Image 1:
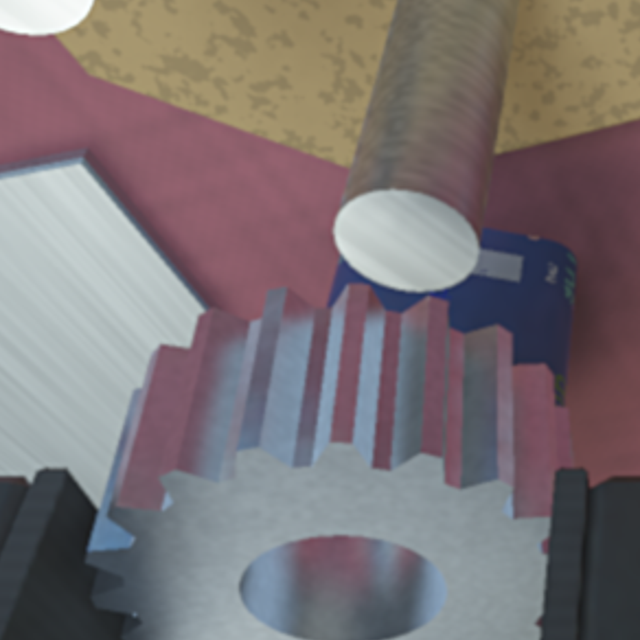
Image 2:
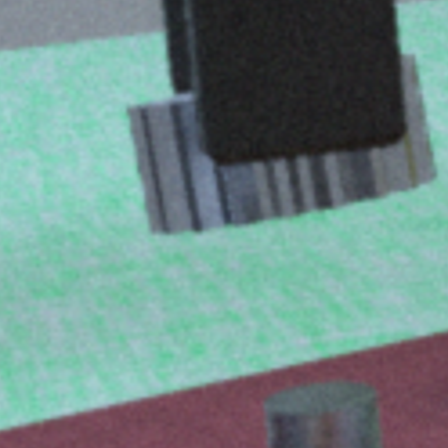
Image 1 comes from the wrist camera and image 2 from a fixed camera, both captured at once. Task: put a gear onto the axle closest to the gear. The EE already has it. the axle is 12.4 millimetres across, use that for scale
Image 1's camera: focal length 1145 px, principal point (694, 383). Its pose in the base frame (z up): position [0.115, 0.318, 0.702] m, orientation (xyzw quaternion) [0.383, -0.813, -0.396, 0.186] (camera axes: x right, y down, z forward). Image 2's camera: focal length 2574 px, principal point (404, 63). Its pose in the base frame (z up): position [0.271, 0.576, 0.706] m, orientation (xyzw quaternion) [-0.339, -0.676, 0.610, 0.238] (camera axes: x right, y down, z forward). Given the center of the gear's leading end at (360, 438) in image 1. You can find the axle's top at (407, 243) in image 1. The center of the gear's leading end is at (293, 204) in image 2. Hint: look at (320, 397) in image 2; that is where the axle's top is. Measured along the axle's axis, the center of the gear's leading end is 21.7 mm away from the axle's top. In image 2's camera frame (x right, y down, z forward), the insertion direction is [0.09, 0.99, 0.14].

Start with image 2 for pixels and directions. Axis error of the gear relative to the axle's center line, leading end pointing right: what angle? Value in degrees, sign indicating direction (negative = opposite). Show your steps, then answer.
Leading end at (293, 204)
10 mm back along its center line: (276, 114)
If it were straight, that would be at (284, 114)
The difference has a component of 7.8 px left
At about 9.27 px/mm, that's 7.8 / 9.27 = 0.8 mm
Its tail end leans asin(0.8 / 10) = 5° that way, so its leading end points right
=> 5

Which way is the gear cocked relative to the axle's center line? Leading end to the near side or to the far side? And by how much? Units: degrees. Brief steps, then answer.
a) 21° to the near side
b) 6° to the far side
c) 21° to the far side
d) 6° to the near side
If it were straight, the gear would be seen about 79° from end-on
It's seen about 85° from end-on
Its tail end leans 85 - 79 = 6° to the far side, so its leading end points to the near side
=> d
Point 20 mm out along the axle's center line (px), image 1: (367, 427)
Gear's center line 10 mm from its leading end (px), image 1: (349, 548)
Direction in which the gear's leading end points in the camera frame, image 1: [-0.12, -0.73, 0.67]
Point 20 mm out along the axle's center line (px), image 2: (302, 219)
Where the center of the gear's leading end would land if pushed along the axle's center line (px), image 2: (312, 398)
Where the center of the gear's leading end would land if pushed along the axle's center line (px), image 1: (405, 236)

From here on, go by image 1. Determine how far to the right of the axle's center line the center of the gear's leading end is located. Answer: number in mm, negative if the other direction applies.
-0.3
